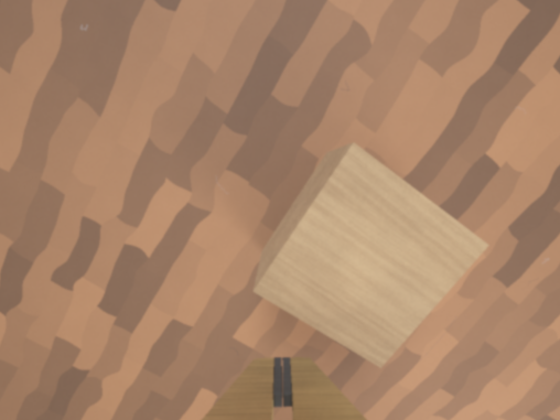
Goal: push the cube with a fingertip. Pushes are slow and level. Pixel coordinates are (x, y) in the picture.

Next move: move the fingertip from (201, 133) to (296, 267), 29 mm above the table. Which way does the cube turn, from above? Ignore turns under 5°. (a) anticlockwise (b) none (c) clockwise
a
